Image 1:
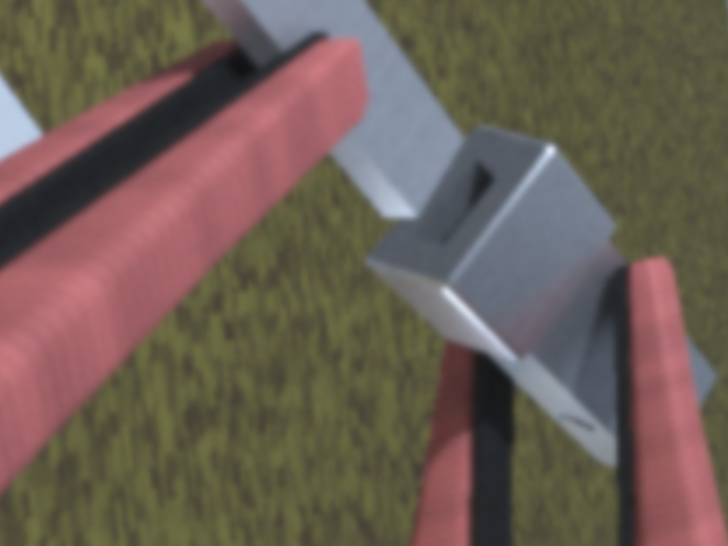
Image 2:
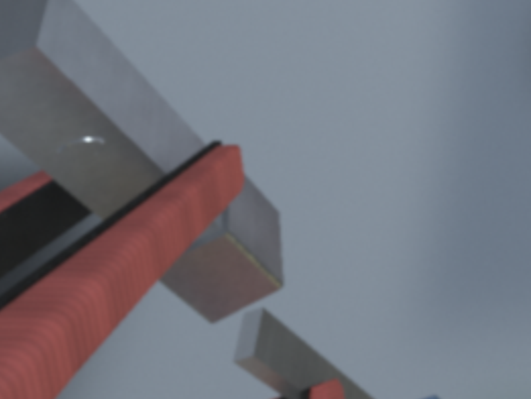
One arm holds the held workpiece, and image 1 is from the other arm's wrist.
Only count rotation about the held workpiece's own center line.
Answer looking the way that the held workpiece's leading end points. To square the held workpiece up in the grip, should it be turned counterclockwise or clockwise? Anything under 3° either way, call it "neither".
clockwise
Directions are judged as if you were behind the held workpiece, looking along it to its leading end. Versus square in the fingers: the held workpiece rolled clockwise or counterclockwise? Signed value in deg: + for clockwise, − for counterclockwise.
-31
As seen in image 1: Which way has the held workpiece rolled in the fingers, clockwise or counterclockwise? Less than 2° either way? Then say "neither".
clockwise
